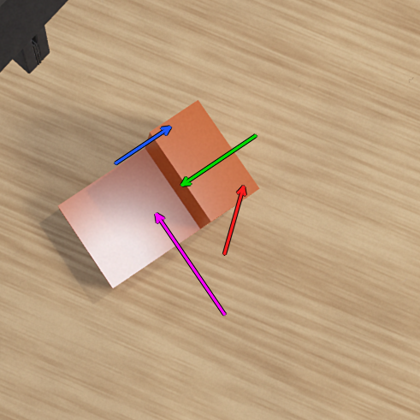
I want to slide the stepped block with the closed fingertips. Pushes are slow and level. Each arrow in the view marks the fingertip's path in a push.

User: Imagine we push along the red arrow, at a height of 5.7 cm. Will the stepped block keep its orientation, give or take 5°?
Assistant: No.
